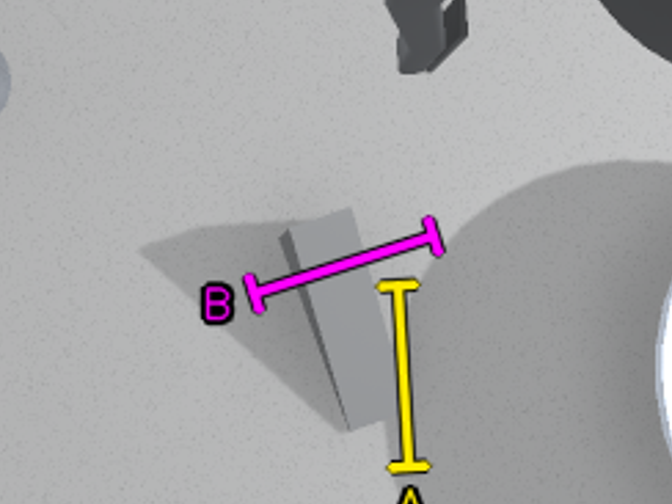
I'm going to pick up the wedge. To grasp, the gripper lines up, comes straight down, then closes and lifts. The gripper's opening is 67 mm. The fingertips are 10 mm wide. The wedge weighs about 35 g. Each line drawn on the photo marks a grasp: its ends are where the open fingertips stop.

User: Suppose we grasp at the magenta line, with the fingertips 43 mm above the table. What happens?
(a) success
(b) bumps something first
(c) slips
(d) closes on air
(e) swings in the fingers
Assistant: d
